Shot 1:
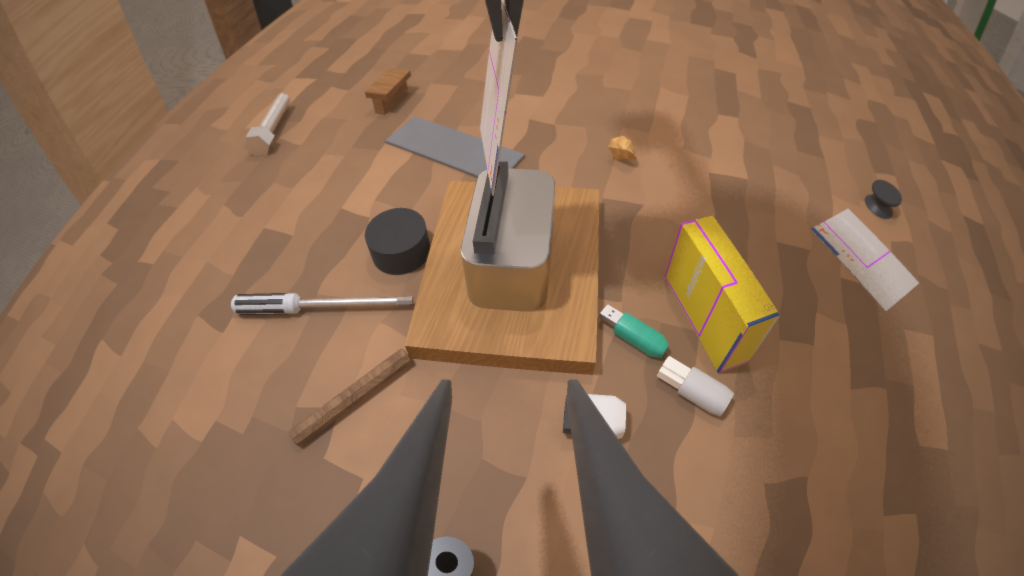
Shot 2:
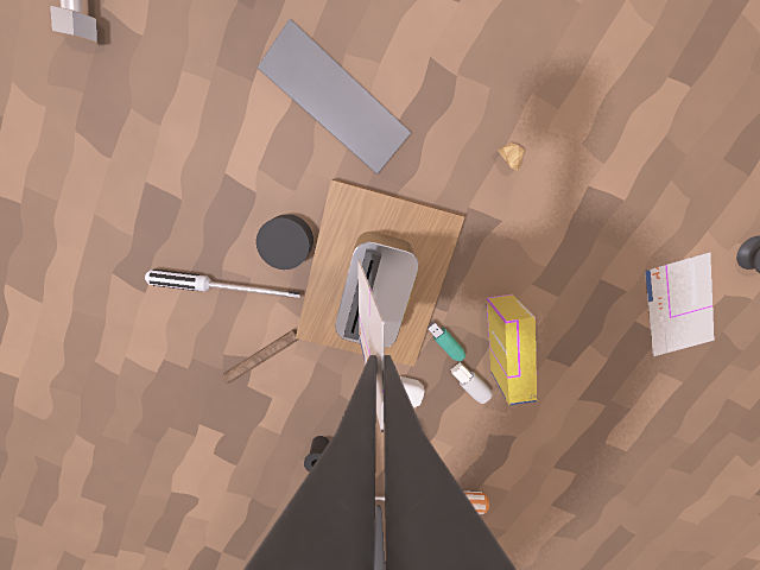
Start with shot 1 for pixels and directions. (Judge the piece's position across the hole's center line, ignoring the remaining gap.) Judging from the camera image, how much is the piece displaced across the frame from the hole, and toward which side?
1.0 mm toward the left
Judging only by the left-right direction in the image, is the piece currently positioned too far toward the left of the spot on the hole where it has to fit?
Yes
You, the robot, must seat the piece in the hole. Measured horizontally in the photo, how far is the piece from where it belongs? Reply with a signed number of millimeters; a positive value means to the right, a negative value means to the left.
-1.0 mm
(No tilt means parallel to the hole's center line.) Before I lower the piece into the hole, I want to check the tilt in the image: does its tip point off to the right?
No
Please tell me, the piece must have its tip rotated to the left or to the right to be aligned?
To the right.
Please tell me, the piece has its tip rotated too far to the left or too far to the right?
Too far to the left.
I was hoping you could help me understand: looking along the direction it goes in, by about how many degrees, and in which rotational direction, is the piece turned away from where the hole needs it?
15° counterclockwise
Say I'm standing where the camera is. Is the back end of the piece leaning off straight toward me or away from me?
Toward
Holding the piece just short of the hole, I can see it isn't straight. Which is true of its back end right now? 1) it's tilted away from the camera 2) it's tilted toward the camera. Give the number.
2
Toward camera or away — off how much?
6.3 mm away from the camera.
